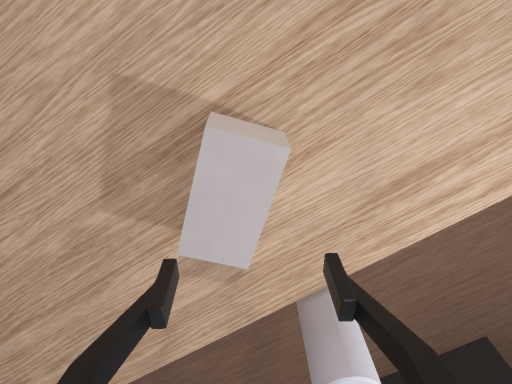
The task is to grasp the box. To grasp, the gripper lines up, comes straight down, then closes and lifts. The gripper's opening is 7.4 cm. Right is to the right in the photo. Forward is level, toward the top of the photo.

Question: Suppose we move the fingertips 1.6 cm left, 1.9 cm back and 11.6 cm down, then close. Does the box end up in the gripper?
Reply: Yes.

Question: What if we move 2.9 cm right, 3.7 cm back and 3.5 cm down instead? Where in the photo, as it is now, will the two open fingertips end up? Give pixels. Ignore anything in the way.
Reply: (237, 276) and (349, 272)

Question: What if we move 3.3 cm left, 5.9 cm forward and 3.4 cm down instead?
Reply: (112, 135) and (256, 131)

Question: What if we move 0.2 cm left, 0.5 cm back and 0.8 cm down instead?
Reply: (178, 265) and (315, 260)

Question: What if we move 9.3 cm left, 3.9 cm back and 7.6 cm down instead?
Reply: (79, 243) and (176, 240)
